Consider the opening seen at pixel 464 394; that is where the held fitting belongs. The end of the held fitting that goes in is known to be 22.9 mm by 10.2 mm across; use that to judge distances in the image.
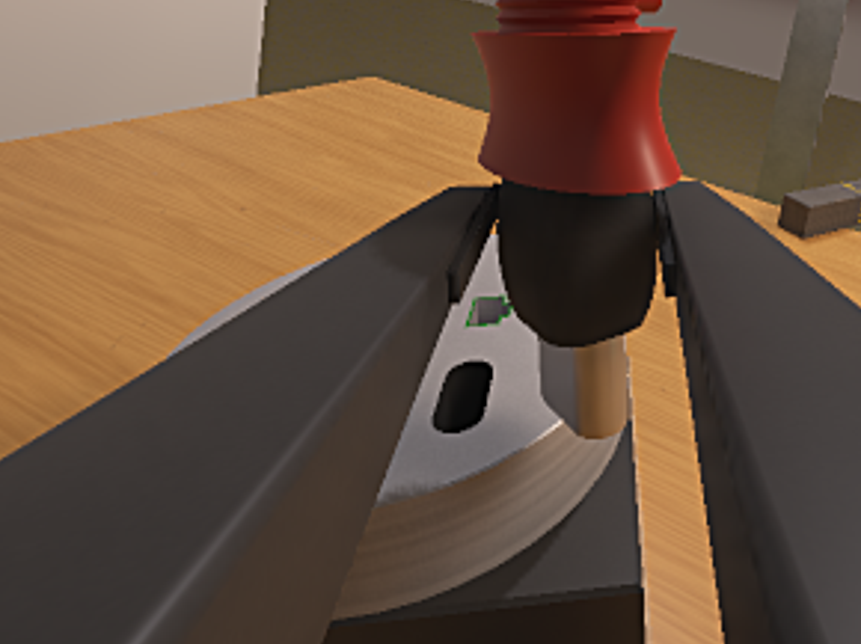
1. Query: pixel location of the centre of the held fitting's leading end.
[583, 408]
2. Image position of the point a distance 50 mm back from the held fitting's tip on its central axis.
[571, 141]
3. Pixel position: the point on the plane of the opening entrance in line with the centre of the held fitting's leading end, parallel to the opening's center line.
[585, 452]
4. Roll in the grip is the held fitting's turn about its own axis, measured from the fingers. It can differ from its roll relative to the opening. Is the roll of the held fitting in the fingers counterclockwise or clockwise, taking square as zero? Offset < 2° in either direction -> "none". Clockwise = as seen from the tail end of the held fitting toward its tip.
Counterclockwise
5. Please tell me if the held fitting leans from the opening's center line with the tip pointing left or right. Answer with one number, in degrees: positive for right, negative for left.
-1
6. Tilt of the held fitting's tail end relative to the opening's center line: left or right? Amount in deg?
Right, 1°
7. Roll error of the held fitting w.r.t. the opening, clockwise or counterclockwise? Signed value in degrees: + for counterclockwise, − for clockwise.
29
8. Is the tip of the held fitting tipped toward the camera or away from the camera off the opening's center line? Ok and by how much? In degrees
Toward, 8°
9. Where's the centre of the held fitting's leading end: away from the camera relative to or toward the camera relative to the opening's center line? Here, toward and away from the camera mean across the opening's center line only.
Toward
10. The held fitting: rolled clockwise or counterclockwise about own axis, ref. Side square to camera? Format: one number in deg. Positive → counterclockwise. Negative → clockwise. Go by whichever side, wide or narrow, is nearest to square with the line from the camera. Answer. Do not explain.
26
